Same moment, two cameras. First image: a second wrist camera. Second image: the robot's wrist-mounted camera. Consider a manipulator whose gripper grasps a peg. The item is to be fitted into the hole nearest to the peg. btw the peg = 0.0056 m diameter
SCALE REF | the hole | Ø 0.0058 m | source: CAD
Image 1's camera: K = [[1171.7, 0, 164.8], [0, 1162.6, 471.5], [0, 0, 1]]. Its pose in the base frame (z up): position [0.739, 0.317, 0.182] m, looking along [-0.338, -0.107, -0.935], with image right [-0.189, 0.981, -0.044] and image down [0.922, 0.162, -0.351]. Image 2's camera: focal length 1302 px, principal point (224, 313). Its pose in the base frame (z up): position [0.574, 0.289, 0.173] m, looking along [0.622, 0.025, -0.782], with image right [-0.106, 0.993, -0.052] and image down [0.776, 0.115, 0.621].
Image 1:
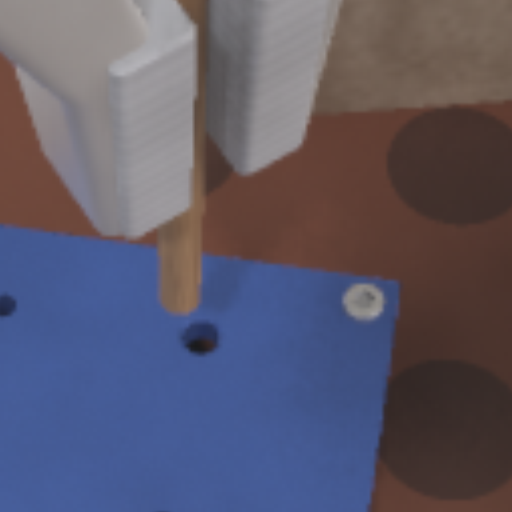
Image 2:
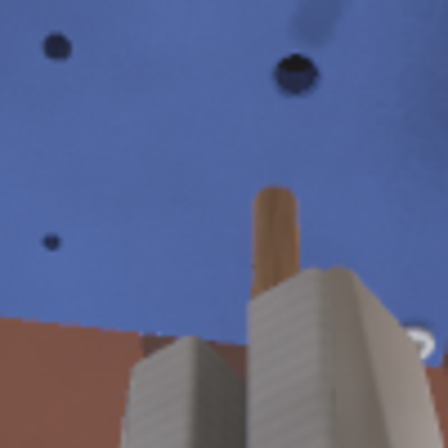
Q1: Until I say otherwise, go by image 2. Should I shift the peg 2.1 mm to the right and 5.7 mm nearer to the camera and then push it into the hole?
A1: Yes. It's already straight, so go ahead.
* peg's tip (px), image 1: (179, 297)
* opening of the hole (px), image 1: (200, 335)
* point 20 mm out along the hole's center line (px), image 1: (198, 270)
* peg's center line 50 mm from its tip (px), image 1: (179, 39)
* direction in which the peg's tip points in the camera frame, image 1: [0.01, 0.37, 0.93]
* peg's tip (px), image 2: (275, 204)
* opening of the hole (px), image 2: (295, 76)
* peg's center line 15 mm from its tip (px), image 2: (276, 275)
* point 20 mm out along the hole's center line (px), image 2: (294, 154)
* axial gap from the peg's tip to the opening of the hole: 22.4 mm
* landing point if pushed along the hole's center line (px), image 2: (278, 113)
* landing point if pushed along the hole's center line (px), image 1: (184, 367)
